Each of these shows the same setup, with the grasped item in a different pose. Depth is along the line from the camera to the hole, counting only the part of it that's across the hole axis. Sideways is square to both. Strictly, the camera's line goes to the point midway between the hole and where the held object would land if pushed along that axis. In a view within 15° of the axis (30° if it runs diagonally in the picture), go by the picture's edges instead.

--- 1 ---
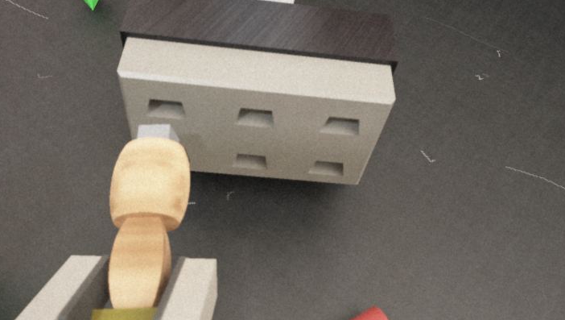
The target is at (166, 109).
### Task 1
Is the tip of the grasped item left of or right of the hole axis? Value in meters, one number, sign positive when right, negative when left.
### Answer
-0.0014
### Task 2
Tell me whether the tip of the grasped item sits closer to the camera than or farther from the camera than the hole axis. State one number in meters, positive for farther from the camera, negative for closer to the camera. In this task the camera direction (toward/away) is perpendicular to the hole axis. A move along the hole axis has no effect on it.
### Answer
-0.0056
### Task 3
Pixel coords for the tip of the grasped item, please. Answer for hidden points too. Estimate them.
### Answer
(157, 131)
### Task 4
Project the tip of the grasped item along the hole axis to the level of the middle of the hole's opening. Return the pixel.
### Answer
(164, 97)
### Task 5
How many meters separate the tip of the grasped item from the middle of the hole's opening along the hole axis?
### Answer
0.0150 m

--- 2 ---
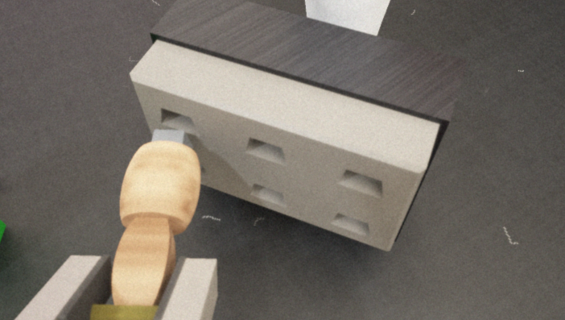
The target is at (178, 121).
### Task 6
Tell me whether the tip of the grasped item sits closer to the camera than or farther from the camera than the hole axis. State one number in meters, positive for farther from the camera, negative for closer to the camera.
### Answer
0.0031
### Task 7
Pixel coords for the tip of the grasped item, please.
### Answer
(171, 137)
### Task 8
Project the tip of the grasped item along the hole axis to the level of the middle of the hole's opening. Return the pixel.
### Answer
(178, 127)
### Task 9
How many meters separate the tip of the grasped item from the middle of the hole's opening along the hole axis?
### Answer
0.0044 m

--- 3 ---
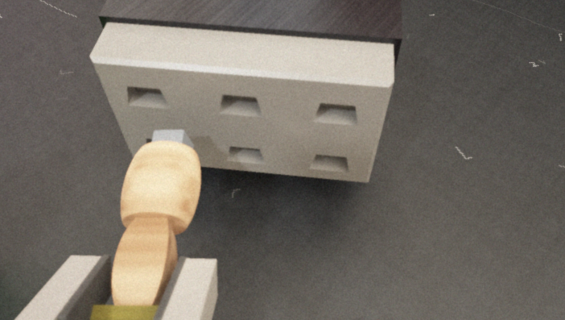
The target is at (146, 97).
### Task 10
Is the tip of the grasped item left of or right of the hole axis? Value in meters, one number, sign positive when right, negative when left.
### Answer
0.0117
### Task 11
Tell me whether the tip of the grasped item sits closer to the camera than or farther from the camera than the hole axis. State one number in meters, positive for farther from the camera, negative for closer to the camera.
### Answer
0.0022
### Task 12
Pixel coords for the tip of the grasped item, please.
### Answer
(172, 137)
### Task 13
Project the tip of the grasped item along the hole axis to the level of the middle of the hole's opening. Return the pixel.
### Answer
(179, 114)
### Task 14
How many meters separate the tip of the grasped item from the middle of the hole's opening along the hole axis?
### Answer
0.0099 m

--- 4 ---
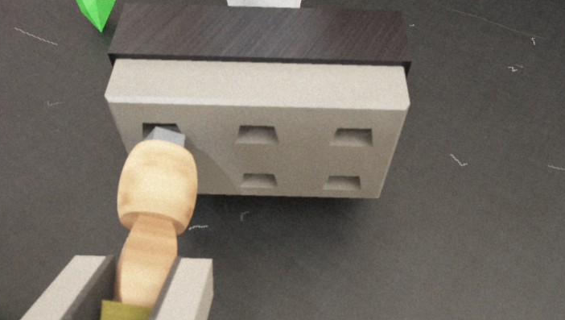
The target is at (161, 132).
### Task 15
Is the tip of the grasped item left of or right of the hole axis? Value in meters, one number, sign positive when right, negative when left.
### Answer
0.0021
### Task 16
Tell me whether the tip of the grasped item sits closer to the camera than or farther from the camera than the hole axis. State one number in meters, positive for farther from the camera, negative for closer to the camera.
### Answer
0.0006
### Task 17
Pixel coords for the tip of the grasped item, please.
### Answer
(167, 137)
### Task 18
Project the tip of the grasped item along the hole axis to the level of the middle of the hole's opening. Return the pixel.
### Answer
(168, 134)
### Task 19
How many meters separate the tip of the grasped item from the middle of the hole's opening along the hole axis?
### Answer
0.0010 m

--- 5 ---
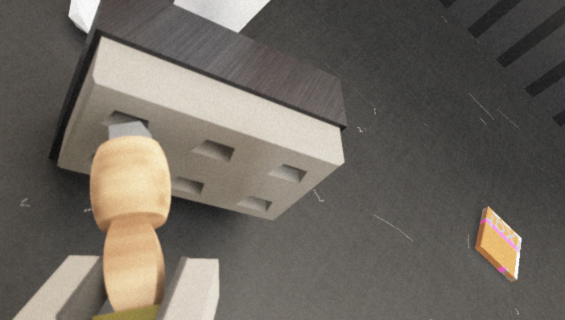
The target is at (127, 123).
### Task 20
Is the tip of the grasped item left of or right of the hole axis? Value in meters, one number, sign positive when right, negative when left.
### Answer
0.0003
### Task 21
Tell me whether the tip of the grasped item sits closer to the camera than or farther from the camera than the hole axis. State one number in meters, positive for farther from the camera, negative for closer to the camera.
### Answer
-0.0017
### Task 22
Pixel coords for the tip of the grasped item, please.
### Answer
(127, 129)
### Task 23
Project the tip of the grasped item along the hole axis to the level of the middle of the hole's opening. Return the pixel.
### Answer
(129, 120)
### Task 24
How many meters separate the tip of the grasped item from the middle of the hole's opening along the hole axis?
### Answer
0.0039 m

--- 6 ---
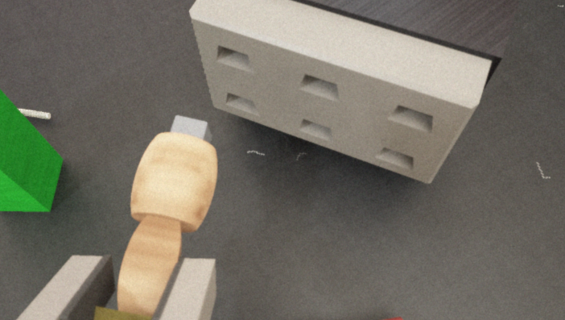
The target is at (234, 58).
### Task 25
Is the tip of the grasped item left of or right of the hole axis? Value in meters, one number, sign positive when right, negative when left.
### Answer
-0.0008
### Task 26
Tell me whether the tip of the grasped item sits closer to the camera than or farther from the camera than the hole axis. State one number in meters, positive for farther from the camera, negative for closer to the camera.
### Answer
-0.0016
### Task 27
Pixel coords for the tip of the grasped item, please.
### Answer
(192, 124)
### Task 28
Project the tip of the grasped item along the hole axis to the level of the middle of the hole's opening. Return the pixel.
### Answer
(233, 55)
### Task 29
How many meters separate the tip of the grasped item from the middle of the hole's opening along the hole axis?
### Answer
0.0295 m
